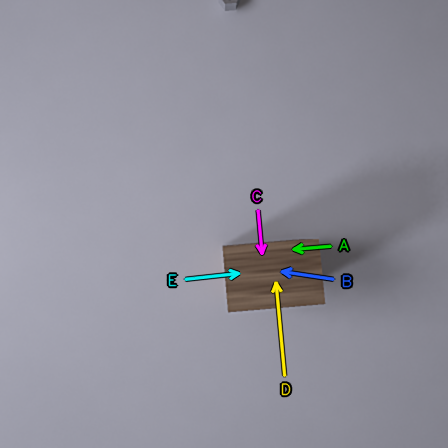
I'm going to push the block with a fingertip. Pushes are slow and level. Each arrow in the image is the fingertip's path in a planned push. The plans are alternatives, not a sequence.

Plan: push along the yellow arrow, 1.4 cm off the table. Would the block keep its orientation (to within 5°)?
No.

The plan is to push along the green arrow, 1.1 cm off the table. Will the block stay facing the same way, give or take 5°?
No.
